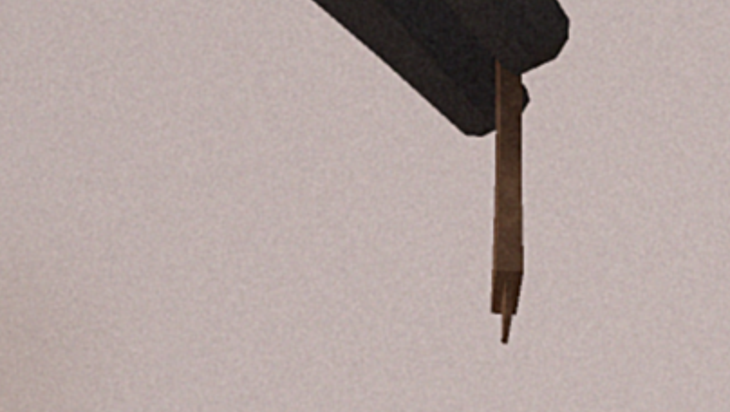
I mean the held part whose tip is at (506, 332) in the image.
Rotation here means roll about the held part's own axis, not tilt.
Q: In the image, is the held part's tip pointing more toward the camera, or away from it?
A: toward
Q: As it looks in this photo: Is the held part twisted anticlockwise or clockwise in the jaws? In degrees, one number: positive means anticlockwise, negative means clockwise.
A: 16
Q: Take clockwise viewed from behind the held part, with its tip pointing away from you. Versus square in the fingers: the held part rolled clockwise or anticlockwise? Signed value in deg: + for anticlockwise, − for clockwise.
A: -16
